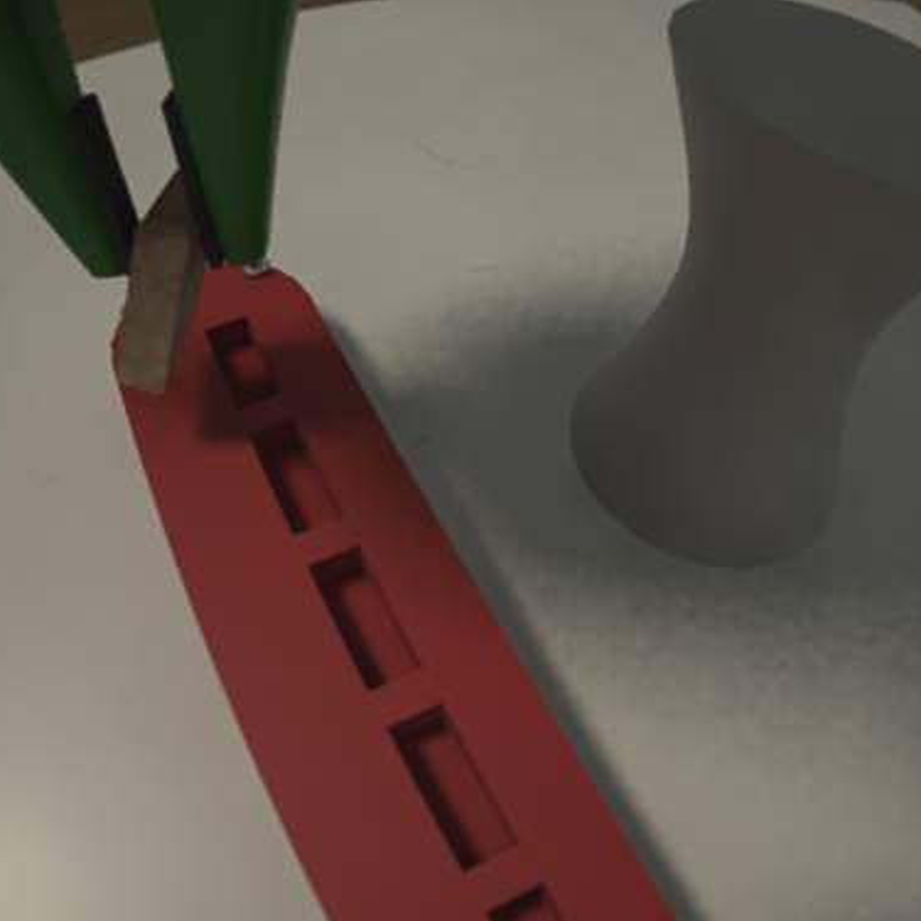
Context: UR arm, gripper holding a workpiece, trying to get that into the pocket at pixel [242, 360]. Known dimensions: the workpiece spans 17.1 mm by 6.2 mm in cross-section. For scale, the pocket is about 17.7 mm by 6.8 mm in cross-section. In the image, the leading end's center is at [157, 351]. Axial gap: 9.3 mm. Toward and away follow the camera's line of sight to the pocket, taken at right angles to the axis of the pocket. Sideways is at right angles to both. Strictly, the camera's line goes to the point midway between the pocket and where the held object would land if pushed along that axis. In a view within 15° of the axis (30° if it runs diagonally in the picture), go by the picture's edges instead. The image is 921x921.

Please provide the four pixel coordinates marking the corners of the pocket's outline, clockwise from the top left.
[204, 330], [246, 315], [284, 393], [237, 410]

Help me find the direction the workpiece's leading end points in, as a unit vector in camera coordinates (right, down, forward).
[-0.41, 0.57, 0.71]

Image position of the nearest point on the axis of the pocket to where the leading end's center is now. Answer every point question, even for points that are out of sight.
[232, 312]

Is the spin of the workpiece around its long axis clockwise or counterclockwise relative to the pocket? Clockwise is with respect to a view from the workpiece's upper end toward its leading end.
Clockwise

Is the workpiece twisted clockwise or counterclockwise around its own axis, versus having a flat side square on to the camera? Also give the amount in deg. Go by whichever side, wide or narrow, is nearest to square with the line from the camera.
Clockwise, 11°

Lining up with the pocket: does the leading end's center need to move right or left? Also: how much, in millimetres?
Right, 10.9 mm

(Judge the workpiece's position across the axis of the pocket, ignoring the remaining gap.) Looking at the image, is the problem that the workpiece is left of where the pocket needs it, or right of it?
It's left of it.

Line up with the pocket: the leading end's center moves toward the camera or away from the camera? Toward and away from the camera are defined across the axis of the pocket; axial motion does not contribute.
Away

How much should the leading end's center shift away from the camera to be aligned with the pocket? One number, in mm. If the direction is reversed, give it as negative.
3.3
